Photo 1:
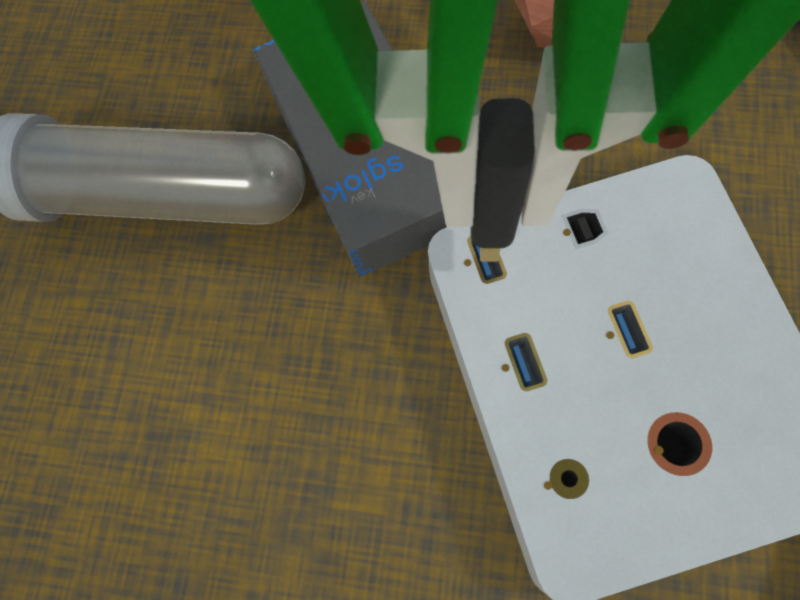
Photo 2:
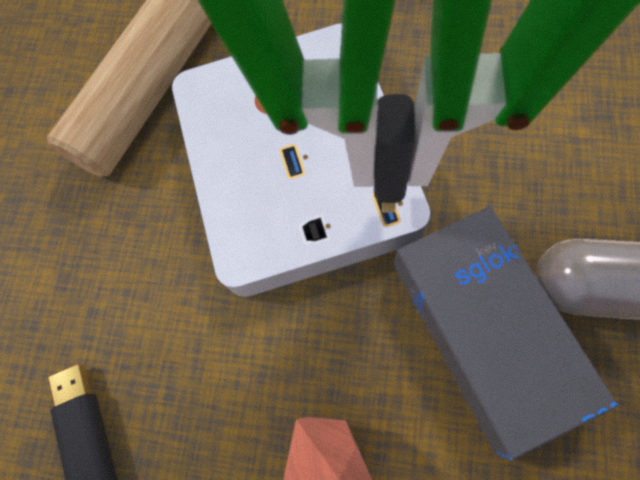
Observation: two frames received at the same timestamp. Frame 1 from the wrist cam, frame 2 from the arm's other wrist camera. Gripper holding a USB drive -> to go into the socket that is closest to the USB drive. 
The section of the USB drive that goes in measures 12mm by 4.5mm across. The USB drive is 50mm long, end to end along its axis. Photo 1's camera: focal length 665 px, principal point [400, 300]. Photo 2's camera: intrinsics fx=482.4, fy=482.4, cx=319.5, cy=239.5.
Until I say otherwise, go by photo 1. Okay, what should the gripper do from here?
Twist the USB drive 18° anticlockwise, as seen from its top. Then slide it straight in.
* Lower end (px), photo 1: [488, 239]
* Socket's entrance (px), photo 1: [486, 257]
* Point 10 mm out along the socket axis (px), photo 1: [488, 242]
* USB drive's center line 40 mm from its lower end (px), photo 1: [502, 159]
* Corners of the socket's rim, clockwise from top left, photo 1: [470, 239], [488, 233], [504, 275], [485, 281]
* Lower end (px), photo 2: [388, 196]
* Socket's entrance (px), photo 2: [386, 207]
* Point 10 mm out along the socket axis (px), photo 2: [387, 197]
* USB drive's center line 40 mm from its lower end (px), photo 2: [393, 138]
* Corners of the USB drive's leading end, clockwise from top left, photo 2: [381, 181], [394, 181], [395, 212], [381, 212]
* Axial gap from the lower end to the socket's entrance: 11 mm
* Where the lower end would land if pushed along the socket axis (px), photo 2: [386, 208]
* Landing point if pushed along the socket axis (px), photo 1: [486, 256]
